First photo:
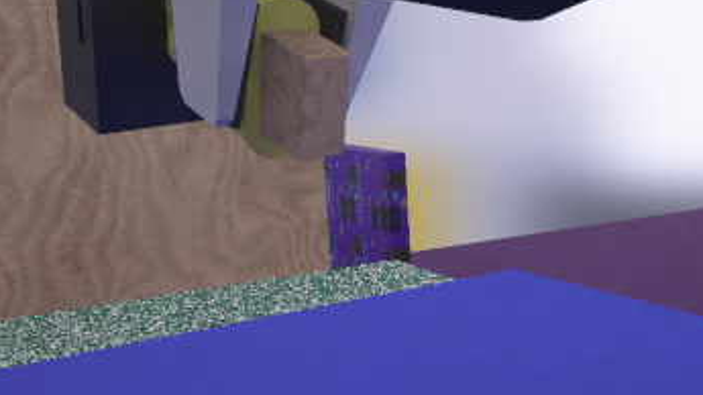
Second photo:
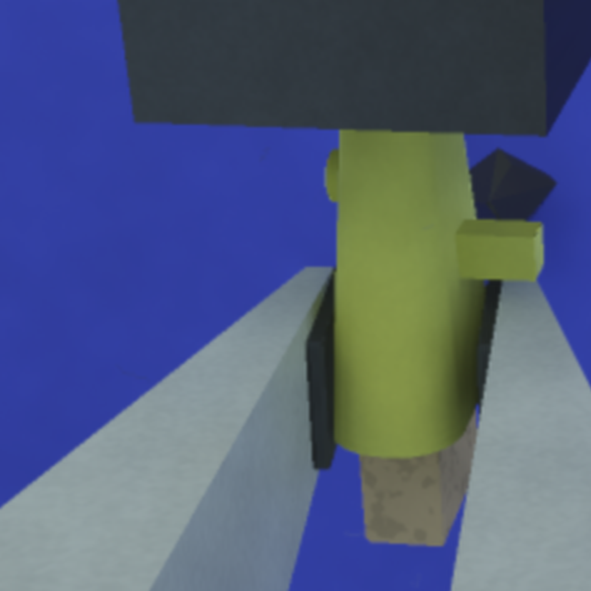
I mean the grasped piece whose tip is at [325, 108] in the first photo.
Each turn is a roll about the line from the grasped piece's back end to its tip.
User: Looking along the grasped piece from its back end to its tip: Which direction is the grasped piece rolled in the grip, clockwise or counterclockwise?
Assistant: clockwise

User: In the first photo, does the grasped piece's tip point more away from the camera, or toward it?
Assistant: toward
